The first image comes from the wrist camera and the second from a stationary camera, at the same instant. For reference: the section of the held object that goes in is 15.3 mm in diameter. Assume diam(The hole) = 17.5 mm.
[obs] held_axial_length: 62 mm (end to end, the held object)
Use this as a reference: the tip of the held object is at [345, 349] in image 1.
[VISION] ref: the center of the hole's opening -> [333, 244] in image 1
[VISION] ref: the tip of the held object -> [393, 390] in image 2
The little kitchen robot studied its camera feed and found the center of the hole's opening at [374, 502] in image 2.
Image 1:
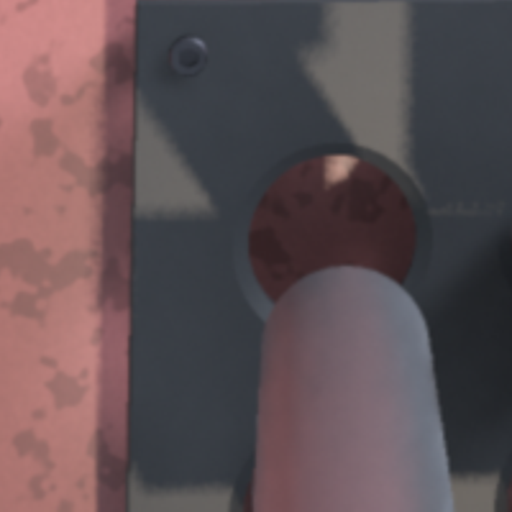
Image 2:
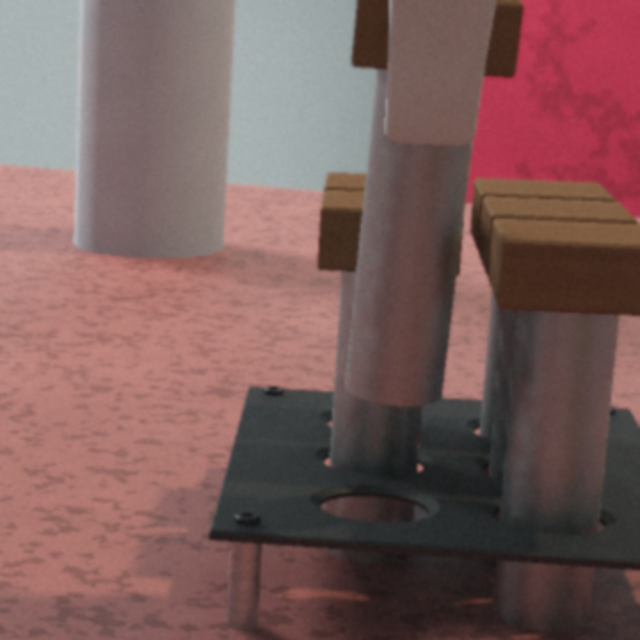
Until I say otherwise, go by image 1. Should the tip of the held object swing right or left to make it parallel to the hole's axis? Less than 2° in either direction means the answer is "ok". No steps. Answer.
left

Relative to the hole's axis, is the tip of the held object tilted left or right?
right

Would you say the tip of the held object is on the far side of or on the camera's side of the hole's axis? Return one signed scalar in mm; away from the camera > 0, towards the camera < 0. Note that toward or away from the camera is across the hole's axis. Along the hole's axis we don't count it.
1

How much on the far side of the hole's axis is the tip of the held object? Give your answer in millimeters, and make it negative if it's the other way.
1
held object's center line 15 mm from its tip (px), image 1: [349, 443]
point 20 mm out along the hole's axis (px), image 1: [355, 335]
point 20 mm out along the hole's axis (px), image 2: [382, 382]
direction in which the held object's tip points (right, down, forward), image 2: [-0.04, 0.94, 0.33]
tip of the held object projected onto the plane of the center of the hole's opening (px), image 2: [385, 505]
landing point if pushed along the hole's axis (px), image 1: [324, 261]
